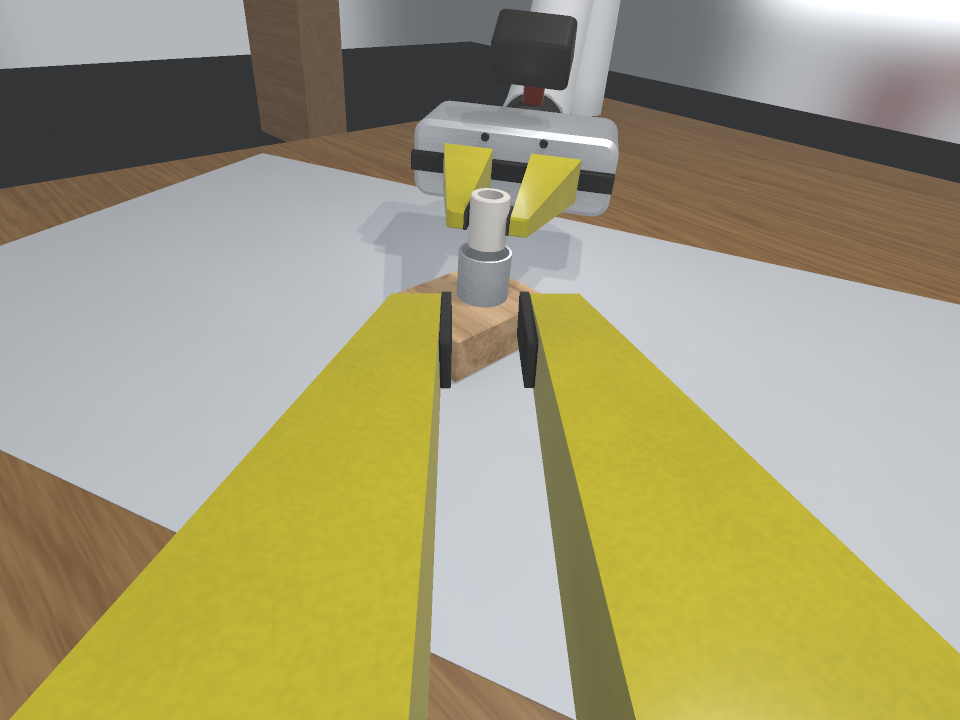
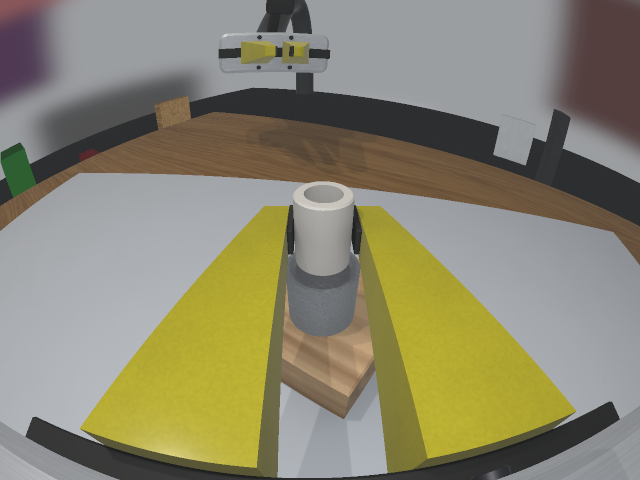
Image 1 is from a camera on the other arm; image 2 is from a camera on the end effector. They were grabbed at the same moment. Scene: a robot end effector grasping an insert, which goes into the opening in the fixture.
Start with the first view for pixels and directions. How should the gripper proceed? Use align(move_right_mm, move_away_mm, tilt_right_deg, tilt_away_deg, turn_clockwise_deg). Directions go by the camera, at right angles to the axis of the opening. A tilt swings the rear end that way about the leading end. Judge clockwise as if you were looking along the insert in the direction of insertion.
align(-0.2, -0.1, 0, 0, 0)
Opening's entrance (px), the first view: [485, 250]
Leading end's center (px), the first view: [486, 243]
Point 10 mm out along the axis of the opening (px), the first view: [486, 232]
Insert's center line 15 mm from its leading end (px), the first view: [489, 214]
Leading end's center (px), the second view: [322, 257]
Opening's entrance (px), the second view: [323, 265]
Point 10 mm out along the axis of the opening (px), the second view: [323, 242]
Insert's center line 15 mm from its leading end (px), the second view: [323, 221]
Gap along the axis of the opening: 3.7 mm
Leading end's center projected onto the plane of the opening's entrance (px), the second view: [322, 265]
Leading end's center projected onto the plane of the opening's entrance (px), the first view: [485, 250]
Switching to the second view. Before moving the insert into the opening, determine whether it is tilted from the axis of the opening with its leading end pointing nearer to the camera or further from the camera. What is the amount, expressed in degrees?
0°
